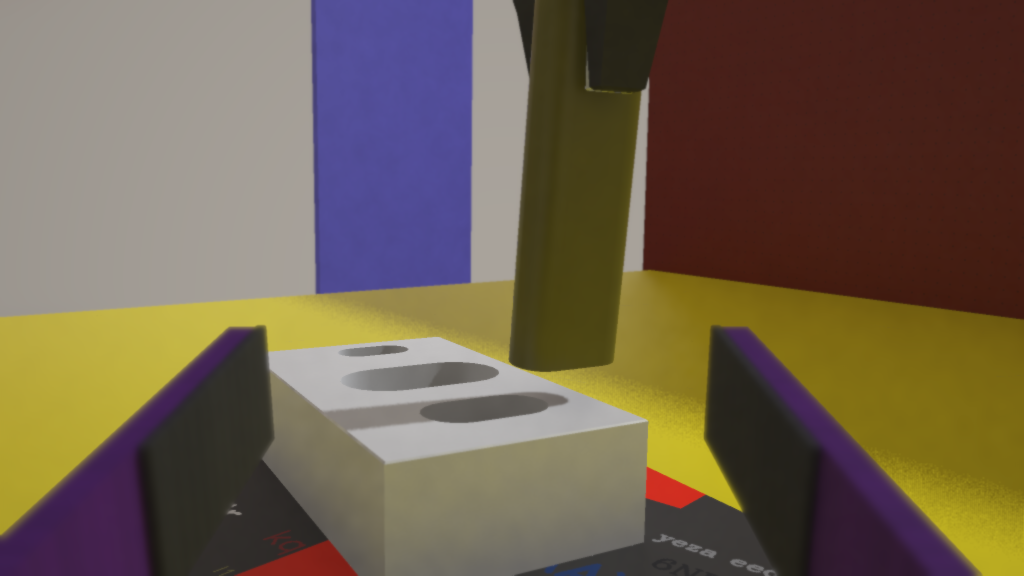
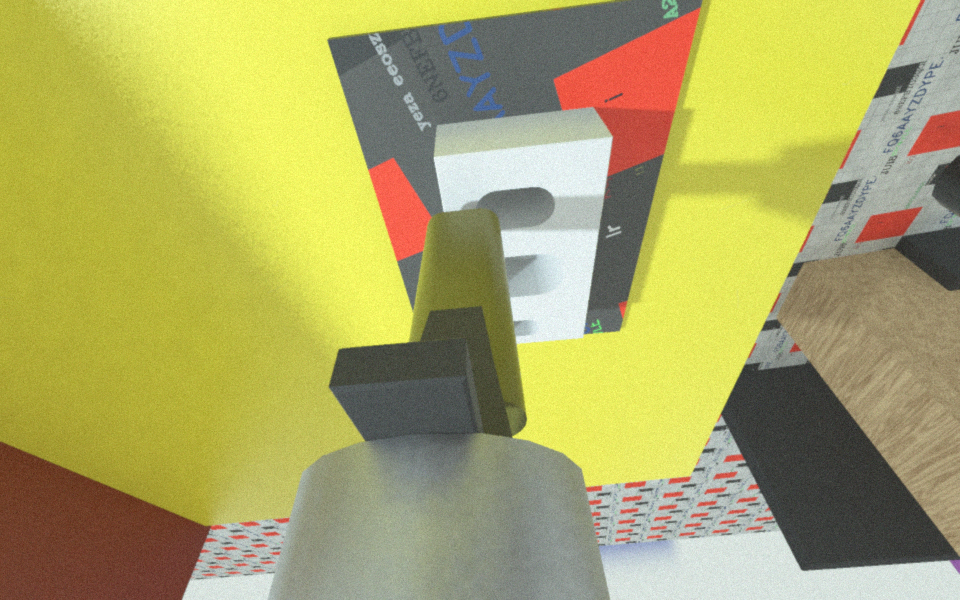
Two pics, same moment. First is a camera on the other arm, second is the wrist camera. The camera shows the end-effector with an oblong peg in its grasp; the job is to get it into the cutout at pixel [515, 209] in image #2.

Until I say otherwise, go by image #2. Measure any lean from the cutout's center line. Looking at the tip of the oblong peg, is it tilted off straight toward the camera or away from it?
Away

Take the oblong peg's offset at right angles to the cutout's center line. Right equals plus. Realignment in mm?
25 mm
